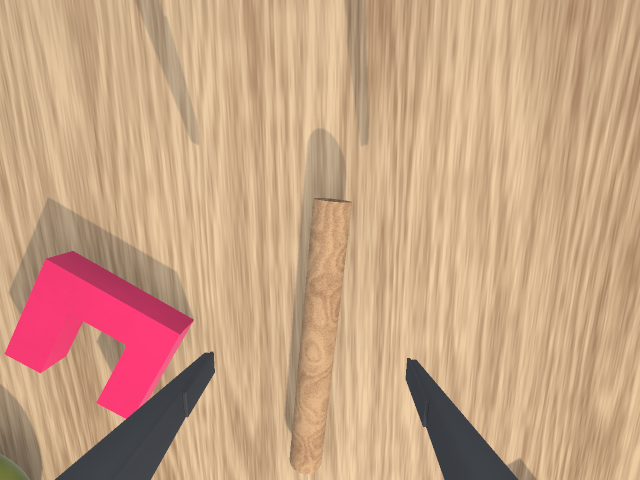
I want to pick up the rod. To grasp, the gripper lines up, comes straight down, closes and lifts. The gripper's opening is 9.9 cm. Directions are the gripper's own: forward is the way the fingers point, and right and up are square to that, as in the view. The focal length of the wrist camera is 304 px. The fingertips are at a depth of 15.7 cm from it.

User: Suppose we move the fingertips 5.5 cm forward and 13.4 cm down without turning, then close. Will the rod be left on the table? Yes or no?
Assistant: Yes
